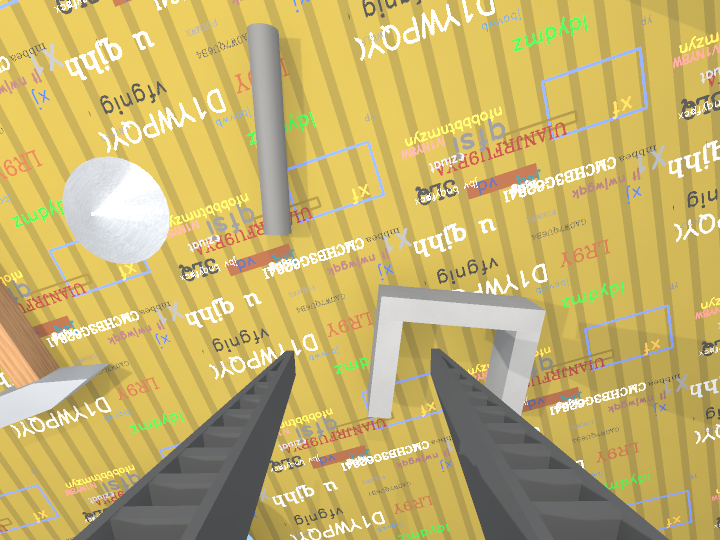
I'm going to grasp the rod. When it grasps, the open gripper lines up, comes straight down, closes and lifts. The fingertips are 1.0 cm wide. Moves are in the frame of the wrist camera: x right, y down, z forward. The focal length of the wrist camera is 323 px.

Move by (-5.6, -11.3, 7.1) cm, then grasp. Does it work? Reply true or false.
true

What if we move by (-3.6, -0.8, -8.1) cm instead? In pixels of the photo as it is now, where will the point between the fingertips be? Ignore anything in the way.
(78, 481)

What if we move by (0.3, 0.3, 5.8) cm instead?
(367, 337)

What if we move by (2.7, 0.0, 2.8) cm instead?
(419, 344)

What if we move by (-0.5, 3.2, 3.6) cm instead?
(351, 406)
